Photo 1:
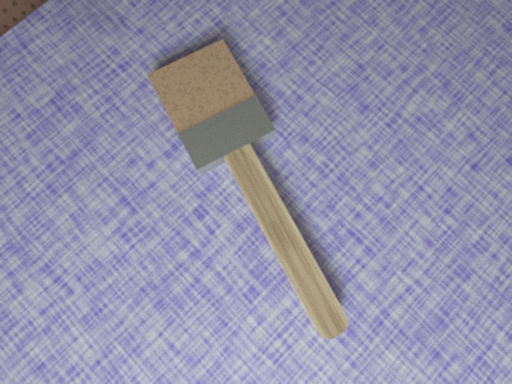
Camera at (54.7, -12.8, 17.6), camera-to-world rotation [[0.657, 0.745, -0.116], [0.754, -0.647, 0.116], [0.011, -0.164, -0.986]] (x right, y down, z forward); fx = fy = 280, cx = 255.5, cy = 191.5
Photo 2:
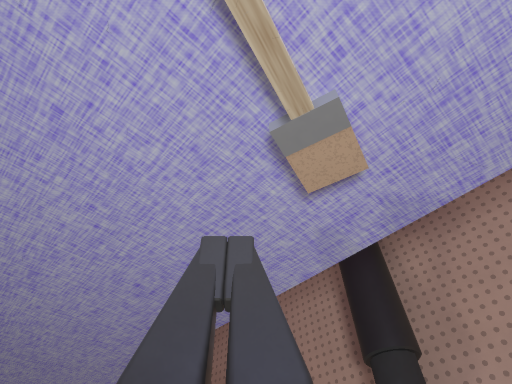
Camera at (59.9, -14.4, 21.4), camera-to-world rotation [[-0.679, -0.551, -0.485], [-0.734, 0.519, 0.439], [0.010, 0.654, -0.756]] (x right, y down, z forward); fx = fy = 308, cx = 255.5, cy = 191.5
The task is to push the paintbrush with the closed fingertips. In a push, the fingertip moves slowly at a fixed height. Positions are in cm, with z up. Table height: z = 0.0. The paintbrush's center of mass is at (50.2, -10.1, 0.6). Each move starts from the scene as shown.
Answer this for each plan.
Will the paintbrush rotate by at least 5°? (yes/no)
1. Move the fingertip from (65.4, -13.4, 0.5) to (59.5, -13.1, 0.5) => no
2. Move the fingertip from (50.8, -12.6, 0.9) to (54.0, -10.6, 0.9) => yes
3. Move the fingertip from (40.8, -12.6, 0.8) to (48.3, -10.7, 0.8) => yes
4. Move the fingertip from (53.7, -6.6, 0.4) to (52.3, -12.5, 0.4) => yes
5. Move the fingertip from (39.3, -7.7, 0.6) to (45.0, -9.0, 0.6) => no
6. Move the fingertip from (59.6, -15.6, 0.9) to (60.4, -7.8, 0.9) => yes
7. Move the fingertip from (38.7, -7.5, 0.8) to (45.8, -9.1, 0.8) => no
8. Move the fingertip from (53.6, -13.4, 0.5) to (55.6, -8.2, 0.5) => yes
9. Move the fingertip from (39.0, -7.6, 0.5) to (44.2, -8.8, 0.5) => no
